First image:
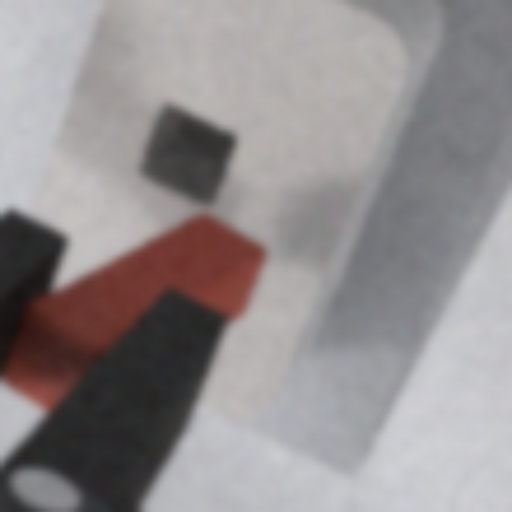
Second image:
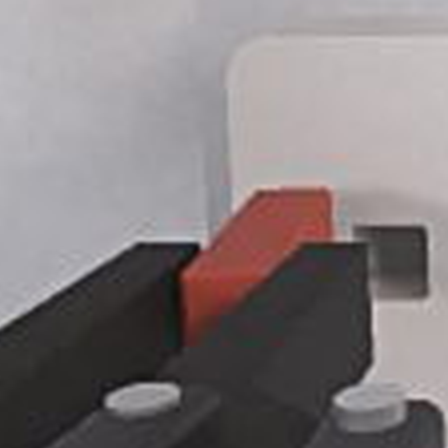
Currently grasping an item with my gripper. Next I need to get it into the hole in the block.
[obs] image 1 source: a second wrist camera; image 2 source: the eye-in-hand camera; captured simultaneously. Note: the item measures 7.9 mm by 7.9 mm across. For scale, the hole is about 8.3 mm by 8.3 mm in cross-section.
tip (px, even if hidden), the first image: x=224, y=262
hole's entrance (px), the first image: x=188, y=156
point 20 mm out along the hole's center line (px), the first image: x=115, y=225
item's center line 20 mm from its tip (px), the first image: x=120, y=324
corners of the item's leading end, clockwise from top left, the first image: x=206, y=215, x=266, y=250, x=242, y=309, x=184, y=275
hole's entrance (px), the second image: x=389, y=263
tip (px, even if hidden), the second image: x=294, y=224
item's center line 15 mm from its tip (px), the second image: x=267, y=262
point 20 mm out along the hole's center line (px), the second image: x=327, y=317
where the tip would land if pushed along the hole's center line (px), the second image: x=313, y=211
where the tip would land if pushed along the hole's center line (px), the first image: x=242, y=241
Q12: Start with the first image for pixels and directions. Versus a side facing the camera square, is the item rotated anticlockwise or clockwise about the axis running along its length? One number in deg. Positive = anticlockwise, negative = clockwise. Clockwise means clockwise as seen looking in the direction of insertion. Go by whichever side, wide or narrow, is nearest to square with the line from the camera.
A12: +33
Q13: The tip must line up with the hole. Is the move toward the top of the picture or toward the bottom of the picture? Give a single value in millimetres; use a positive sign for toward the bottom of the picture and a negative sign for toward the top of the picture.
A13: -8.6
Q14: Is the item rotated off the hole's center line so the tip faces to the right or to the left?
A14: right
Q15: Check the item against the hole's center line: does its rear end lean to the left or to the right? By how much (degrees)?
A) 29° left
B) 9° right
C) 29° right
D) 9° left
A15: D
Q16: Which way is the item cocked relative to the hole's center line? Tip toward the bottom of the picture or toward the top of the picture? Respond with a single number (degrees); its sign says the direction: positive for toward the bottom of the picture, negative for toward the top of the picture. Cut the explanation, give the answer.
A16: +5
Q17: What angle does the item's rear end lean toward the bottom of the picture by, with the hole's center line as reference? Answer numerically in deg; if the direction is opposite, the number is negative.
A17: -5
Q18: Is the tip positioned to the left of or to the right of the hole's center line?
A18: right
